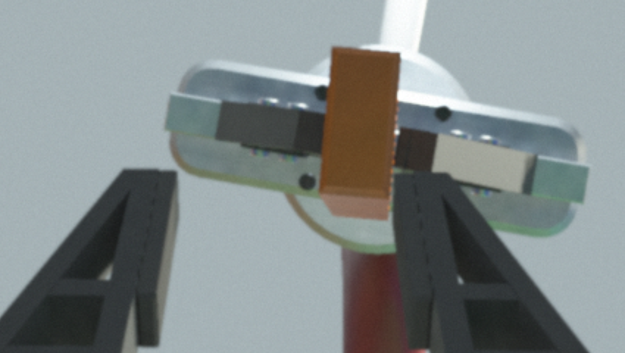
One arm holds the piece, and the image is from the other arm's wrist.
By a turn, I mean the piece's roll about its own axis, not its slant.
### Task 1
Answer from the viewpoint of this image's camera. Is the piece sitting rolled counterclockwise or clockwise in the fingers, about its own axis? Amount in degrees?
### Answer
Counterclockwise, 5.1°
